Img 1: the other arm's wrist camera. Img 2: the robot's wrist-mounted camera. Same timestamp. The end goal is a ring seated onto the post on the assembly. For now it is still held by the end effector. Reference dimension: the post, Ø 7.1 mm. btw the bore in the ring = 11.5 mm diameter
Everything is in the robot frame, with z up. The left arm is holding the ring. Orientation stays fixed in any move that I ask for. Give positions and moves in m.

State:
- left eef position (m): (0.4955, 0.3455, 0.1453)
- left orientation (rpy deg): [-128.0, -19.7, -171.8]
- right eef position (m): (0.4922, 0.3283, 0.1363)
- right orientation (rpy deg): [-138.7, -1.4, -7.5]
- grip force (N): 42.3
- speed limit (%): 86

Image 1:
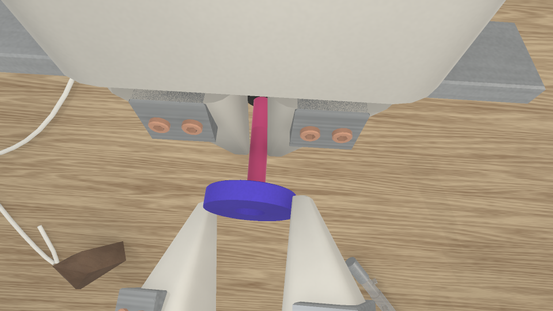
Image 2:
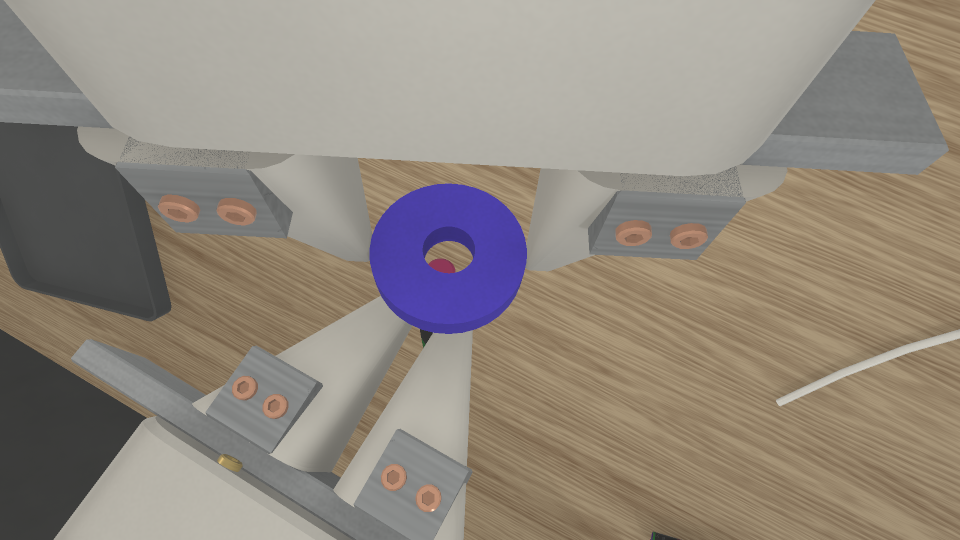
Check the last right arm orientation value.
[-138.7, -1.4, -7.5]
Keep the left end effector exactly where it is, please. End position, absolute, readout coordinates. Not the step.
(0.4955, 0.3455, 0.1453)
